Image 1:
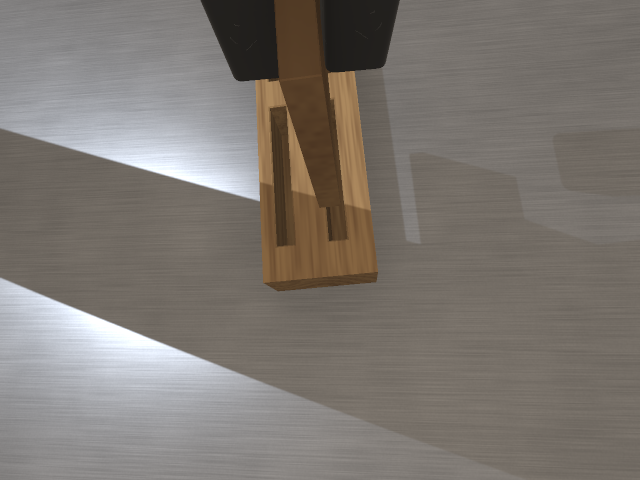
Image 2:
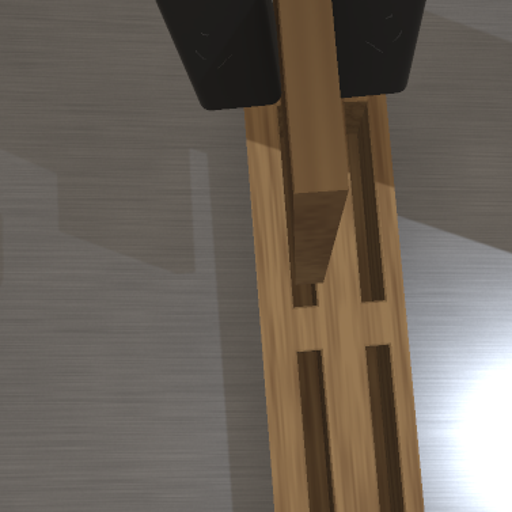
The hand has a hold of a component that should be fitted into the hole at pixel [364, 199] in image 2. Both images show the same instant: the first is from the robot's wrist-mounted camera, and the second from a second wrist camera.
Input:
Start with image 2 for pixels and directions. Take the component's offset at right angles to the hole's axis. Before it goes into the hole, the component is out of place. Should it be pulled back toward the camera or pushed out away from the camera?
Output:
Pushed out
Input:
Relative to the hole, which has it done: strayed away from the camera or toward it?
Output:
toward
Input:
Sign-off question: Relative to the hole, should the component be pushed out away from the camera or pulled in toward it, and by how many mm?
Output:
Out away from the camera, 6 mm
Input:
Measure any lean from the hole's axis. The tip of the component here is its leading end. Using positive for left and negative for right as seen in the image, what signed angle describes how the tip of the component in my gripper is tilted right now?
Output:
-2°
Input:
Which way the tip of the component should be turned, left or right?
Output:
It should be turned to the left.
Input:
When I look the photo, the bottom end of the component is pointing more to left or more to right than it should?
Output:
right
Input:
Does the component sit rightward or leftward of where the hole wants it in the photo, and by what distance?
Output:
Leftward, 20 mm
